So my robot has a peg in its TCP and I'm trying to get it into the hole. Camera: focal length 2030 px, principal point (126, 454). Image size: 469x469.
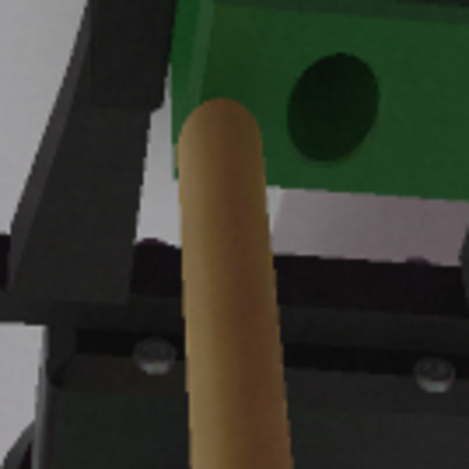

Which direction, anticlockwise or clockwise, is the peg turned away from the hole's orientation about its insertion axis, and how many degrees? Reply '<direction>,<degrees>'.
anticlockwise,6
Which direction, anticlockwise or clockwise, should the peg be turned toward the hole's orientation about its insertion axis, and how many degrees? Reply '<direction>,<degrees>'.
clockwise,6
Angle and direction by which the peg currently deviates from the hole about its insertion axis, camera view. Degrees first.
6° counterclockwise
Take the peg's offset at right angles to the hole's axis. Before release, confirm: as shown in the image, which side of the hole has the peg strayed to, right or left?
Left
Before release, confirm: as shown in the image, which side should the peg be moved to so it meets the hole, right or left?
Right
